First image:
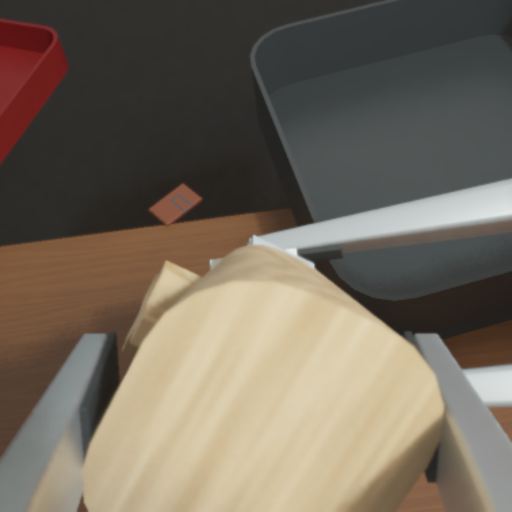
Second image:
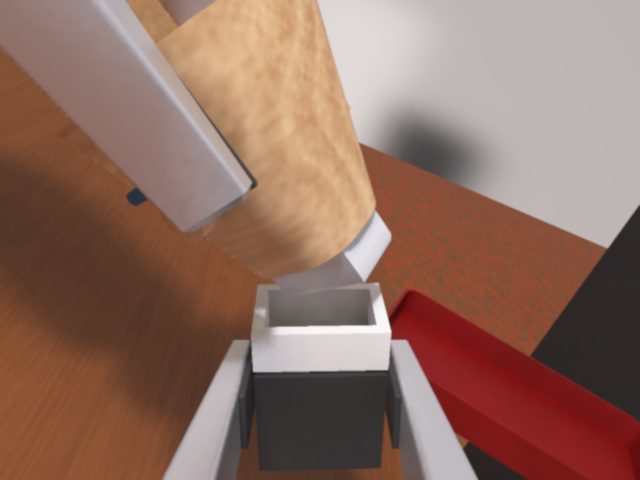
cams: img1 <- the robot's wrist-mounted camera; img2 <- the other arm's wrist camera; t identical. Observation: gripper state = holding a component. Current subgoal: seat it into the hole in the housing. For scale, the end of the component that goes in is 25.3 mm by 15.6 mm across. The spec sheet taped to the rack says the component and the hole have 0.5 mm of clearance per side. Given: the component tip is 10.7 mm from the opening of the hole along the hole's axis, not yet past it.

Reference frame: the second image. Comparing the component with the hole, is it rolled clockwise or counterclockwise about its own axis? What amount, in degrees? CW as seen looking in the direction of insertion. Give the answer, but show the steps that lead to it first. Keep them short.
Across its tip, its midline runs from (325, 290) to (353, 249)
Matched to the hole, that would run from (341, 283) to (338, 256)
So it's rolled about 35° clockwise
Answer: Clockwise, 35 degrees
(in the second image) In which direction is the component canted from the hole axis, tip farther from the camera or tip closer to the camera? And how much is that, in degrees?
Closer, 2 degrees
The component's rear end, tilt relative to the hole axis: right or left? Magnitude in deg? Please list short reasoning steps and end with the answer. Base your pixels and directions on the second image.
Tip at (339, 269)
50 mm back along its center line: (207, 89)
If it were straight, that would be at (344, 46)
The difference has a component of 139.4 px left
At about 4.95 px/mm, that's 139.4 / 4.95 = 28.2 mm
Its rear end leans asin(28.2 / 50) = 34° that way, so its tip points right
Answer: Left, 34 degrees
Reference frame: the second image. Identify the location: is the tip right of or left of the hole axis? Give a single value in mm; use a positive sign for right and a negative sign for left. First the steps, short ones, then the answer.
Tip at (339, 269), hole at (319, 306)
Gap along the axis ≈ 10.7 mm
Pushed straight in, it lands at (338, 307)
Its miss has a component of 19.0 px right
Scale that way ≈ 4.08 px/mm
Offset = 19.0 / 4.08 = 4.7 mm
Answer: 4.7
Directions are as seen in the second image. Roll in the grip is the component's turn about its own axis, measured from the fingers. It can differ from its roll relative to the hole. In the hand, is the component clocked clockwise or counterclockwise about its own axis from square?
Clockwise
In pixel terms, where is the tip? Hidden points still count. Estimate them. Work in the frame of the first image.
(258, 291)
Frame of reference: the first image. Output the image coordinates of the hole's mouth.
(261, 316)
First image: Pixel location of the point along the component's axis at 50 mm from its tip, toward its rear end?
(258, 419)
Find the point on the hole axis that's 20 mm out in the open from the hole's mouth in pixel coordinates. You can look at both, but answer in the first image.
(259, 306)
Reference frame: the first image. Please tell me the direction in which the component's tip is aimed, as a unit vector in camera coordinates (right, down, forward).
[0.02, -0.31, 0.95]
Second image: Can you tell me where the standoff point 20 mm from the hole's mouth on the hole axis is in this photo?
(320, 233)
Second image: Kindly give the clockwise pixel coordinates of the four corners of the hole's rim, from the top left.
(267, 290), (369, 288), (377, 325), (264, 327)
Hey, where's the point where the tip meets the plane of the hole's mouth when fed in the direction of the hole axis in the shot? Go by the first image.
(259, 297)
